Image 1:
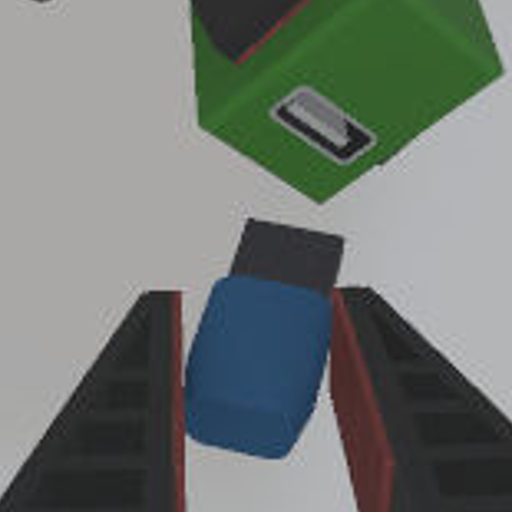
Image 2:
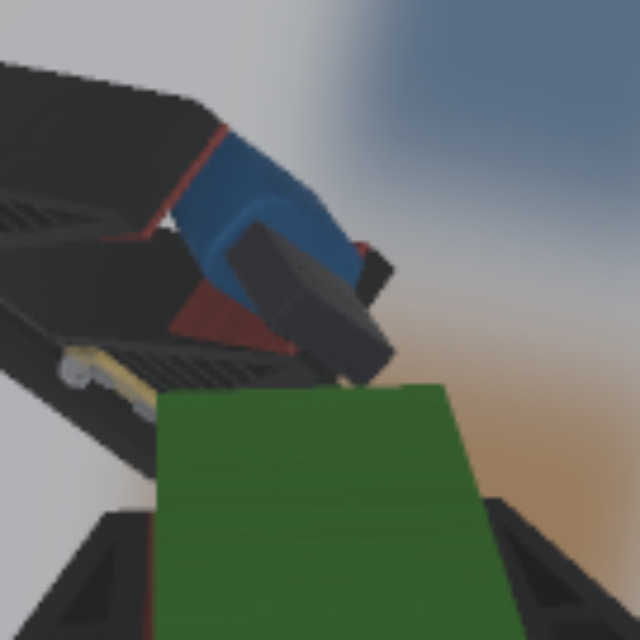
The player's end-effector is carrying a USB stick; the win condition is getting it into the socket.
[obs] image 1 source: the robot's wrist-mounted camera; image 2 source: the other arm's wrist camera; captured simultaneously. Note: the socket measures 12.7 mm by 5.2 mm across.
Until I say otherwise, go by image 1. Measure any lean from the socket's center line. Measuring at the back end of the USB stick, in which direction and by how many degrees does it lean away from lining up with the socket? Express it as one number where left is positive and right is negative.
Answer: +16.8°

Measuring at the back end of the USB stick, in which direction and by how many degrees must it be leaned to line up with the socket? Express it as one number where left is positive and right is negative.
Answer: -16.8°

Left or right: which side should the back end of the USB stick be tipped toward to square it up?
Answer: Right

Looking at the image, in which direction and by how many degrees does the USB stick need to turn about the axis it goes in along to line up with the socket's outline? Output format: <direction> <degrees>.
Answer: clockwise 42.6

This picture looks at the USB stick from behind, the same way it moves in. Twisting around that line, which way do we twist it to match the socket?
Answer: Clockwise.

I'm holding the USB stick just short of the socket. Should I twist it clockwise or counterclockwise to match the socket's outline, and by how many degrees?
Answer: Clockwise, 42.6 degrees.

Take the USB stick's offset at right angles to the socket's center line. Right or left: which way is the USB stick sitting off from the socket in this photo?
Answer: left

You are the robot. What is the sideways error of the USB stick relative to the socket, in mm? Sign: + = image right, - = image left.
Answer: -5.5 mm

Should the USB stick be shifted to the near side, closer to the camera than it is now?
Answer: Yes

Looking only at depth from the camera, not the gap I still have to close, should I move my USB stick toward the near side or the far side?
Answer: Toward the near side.

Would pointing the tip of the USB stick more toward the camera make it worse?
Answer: No

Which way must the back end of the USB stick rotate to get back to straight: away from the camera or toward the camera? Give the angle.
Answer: Away from the camera, 6.8°
